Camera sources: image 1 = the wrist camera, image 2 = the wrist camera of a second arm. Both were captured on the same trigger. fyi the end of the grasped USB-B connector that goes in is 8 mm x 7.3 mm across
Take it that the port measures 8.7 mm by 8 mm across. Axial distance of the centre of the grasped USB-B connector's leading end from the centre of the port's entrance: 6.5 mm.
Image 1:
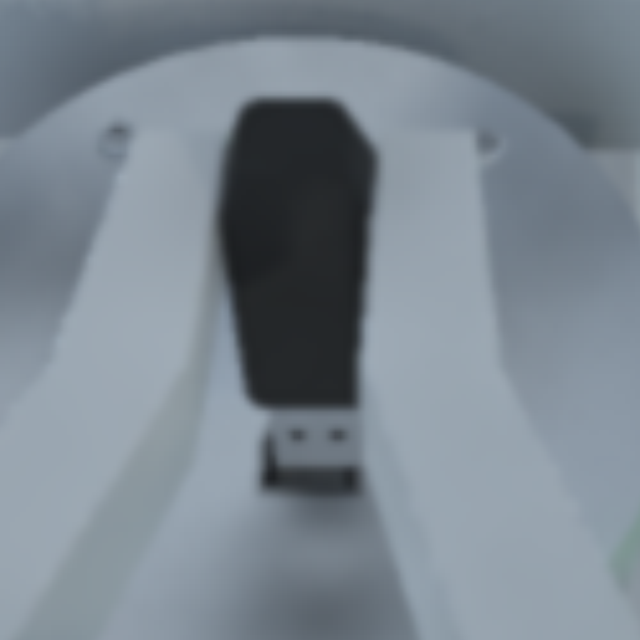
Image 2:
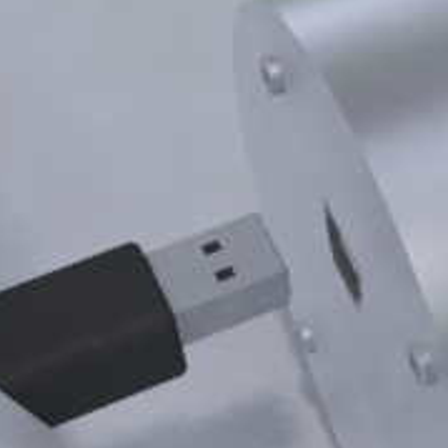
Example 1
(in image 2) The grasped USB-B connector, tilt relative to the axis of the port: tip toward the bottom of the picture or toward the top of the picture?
up
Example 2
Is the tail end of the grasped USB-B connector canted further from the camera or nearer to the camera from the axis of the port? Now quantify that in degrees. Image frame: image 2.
0°
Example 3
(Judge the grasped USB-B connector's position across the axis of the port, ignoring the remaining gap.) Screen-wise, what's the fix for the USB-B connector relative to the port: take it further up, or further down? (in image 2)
Take it further down on the screen.
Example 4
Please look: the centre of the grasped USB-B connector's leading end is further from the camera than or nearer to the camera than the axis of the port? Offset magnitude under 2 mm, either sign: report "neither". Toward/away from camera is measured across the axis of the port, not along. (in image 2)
neither
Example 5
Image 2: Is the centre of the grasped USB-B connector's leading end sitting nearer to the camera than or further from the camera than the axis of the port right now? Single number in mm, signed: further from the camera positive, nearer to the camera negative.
-0.3
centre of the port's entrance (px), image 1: (310, 450)
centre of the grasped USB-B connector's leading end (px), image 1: (323, 430)
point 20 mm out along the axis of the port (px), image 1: (303, 339)
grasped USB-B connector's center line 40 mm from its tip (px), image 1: (294, 164)
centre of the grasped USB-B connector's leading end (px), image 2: (276, 262)
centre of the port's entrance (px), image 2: (343, 259)
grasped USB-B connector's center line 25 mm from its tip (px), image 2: (35, 356)
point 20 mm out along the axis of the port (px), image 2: (153, 326)
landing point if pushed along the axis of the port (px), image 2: (337, 240)
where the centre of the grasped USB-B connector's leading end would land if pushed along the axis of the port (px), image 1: (325, 464)
